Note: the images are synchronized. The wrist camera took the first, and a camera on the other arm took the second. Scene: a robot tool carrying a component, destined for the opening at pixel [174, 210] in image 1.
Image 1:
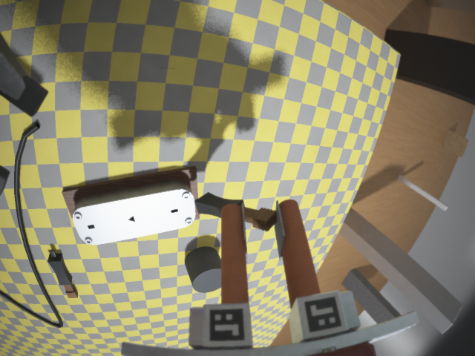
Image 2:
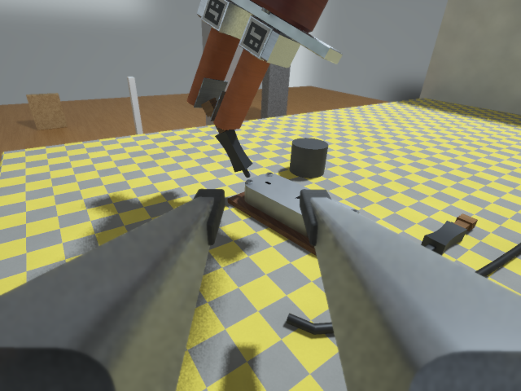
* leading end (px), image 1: (195, 200)
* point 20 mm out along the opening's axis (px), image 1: (180, 229)
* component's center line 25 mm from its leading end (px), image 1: (221, 207)
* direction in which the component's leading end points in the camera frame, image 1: [-0.75, -0.11, 0.65]
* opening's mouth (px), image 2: (268, 183)
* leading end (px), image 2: (248, 177)
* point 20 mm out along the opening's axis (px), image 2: (269, 157)
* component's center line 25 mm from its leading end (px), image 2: (233, 148)
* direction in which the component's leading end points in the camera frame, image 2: [0.44, 0.84, 0.32]
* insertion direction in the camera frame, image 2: [-0.04, 0.88, 0.47]
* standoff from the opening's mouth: 0.9 mm
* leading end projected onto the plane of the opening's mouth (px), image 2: (248, 178)
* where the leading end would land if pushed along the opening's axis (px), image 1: (195, 199)

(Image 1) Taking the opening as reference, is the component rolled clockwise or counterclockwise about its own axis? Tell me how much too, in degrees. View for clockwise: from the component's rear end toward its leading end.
Unclear from this view: probably between 26° clockwise and 16° counterclockwise. A closer look or another angle would help.

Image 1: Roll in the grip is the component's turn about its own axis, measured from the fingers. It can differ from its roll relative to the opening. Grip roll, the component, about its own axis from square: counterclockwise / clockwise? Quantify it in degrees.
Unclear from this view: somewhere between 4° clockwise and 39° counterclockwise. I'd look again from closer, or from another side.

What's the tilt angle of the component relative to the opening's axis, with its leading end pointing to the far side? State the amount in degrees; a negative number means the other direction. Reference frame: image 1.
11

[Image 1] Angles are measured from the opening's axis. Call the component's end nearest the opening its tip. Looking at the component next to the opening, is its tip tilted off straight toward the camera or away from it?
Its tip is tilted off away from the camera.

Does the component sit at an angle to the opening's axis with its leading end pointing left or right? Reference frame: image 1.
left

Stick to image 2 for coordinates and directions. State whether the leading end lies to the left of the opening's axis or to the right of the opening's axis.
left
